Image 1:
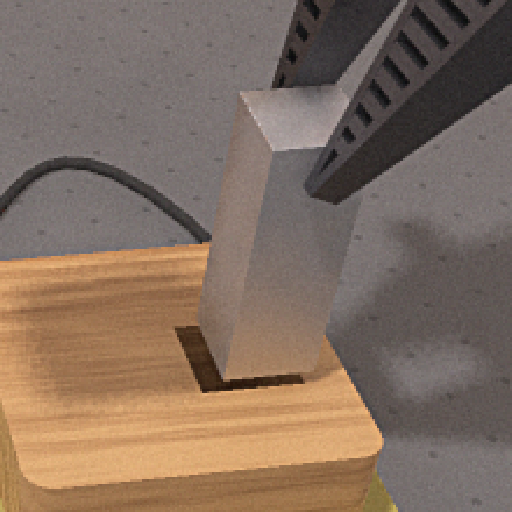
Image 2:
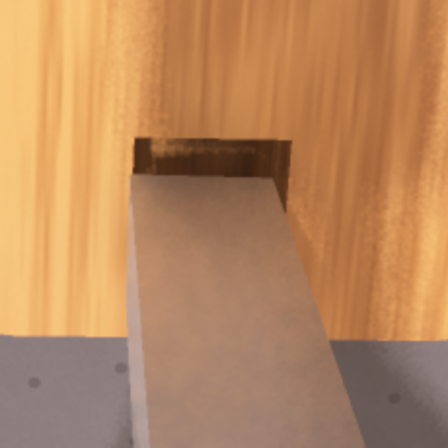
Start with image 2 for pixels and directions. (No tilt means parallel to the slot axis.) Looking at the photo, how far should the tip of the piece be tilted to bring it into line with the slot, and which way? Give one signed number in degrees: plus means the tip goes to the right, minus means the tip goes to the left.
-2.3°
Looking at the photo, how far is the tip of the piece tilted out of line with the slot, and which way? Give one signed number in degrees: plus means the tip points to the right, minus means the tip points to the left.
2.3°
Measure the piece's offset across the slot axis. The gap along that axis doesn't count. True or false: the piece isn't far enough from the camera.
False
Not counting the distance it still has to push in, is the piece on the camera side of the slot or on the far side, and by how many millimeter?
On the far side, 1.7 mm.
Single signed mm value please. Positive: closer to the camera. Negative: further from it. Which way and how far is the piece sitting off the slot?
-1.7
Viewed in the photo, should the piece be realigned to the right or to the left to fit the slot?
Right
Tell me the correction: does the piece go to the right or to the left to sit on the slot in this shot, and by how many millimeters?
To the right, 2.6 millimeters
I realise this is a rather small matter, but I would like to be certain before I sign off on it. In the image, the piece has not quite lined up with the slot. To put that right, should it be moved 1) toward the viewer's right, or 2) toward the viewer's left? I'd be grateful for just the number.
1
